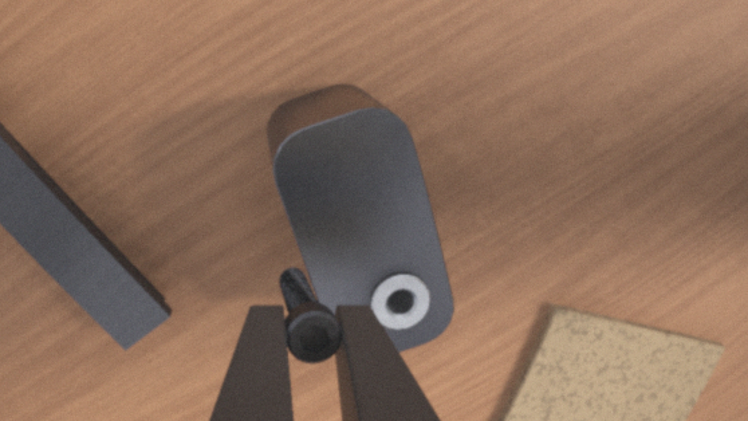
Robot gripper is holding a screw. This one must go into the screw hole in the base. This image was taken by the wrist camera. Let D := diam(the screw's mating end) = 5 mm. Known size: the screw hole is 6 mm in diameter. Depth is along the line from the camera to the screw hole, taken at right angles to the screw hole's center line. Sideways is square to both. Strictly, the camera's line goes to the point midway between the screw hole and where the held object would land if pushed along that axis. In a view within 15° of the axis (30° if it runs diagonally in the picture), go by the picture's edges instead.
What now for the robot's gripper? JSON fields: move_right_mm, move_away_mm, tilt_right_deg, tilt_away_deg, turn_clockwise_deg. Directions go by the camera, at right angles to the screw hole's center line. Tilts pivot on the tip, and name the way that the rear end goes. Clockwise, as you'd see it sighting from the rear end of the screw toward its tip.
{"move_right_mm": 18.7, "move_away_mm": 21.1, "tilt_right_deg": -5, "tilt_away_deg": 8, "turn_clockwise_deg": 0}
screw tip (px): [292, 280]
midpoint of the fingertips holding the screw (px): [308, 317]
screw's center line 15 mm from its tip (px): [302, 306]
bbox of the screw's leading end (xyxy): [279, 267, 305, 292]
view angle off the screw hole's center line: 31°
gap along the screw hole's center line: 15 mm
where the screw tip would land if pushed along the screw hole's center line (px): [287, 247]
